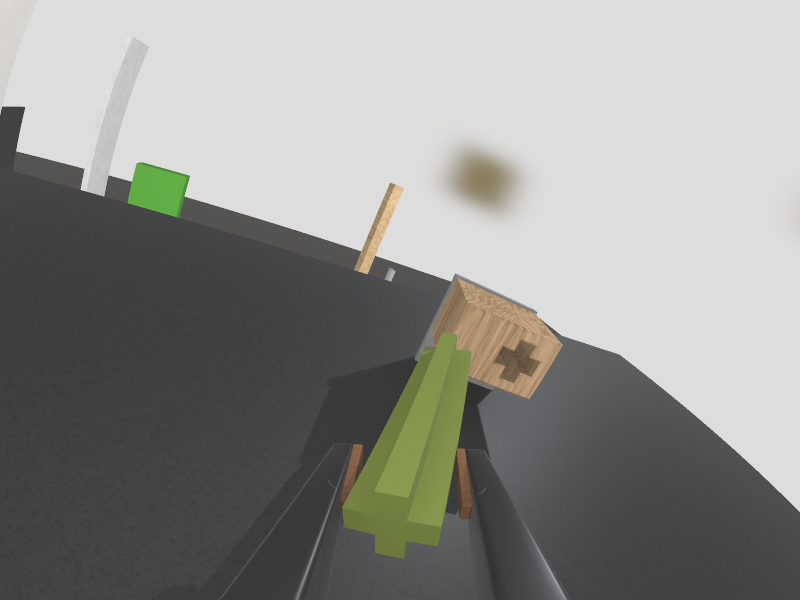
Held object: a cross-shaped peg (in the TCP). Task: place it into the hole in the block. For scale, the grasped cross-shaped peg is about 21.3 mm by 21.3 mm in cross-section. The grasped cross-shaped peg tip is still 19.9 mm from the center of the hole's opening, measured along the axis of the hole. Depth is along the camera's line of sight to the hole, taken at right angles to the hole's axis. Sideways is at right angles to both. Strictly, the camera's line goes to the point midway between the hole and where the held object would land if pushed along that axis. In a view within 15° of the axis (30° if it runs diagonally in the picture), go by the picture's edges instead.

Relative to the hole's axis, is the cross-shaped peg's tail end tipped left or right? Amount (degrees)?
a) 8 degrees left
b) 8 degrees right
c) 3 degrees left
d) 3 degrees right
a
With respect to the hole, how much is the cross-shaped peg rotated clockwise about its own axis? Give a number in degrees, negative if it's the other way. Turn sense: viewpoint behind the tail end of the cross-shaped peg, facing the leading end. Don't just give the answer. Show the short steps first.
Across its leading end, its midline runs from (425, 352) to (470, 357)
Matched to the hole, that would run from (427, 345) to (468, 365)
So it's rolled about 22° counterclockwise
Answer: -22
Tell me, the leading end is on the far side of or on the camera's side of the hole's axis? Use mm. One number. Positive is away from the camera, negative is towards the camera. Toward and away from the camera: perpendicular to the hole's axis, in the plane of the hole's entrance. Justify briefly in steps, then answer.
Leading end at (448, 355), hole at (518, 363)
Gap along the axis ≈ 19.9 mm
Pushed straight in, it lands at (445, 338)
Its miss has a component of 49.2 px towards the camera
Scale that way ≈ 1.69 px/mm
Offset = 49.2 / 1.69 = 29.1 mm
Answer: -29.1
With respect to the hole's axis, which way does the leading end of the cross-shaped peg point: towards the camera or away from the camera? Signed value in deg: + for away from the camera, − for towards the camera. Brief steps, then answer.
Leading end at (448, 355)
50 mm back along its center line: (431, 408)
If it were straight, that would be at (457, 418)
The difference has a component of 16.2 px towards the camera
At about 2.42 px/mm, that's 16.2 / 2.42 = 6.7 mm
Its tail end leans asin(6.7 / 50) = 8° that way, so its leading end points away from the camera
Answer: 8
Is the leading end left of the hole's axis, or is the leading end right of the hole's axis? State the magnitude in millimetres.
31.5 mm left
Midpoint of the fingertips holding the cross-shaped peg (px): (408, 453)
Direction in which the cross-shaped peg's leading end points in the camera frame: [0.23, -0.22, 0.95]
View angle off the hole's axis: 31 degrees
